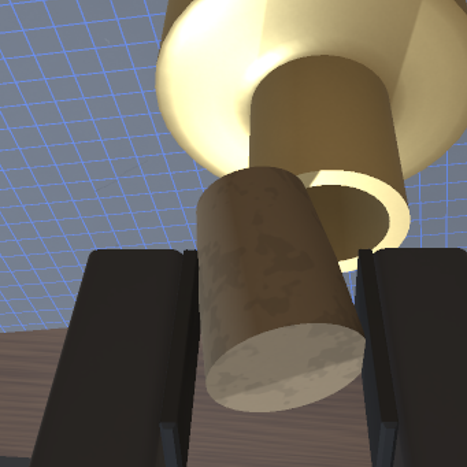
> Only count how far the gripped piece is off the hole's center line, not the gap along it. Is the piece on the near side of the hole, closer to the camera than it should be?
Yes

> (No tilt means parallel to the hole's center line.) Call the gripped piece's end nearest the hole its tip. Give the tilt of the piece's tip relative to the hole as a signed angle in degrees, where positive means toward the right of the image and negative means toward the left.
-11°

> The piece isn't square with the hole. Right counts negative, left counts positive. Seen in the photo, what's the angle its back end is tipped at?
-11°

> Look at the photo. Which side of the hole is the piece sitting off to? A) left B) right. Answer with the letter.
A

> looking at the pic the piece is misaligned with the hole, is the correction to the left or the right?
to the right

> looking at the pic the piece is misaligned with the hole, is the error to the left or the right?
to the left
